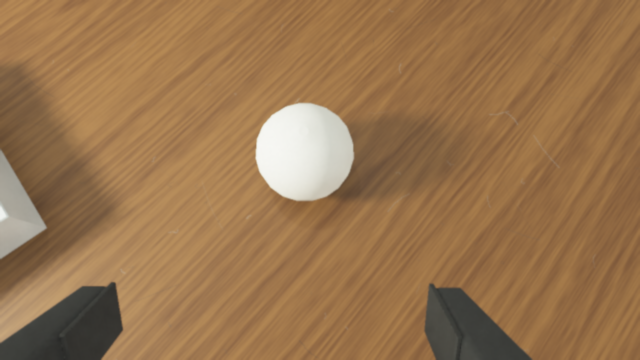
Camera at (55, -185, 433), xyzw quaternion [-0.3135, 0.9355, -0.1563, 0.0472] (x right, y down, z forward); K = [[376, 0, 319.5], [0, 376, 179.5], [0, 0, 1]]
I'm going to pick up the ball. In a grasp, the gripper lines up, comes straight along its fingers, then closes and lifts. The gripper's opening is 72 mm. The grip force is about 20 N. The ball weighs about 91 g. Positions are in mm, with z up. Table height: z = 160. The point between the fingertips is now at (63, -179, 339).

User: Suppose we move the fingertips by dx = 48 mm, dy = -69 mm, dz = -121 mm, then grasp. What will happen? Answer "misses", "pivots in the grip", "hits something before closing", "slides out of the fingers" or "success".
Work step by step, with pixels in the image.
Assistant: Open fingertips: (245, 162) and (363, 162)
Their height above the table: 58 mm
Way in: clear.
The fingers overlap it by 2 mm from their tips.
They meet a corner or a slope.
That's too steep for friction to hold.
Answer: slides out of the fingers

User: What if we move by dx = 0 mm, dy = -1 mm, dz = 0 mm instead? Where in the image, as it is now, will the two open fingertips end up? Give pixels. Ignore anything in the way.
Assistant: (122, 303) and (427, 304)

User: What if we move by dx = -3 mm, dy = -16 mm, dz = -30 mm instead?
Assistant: (210, 269) and (433, 270)
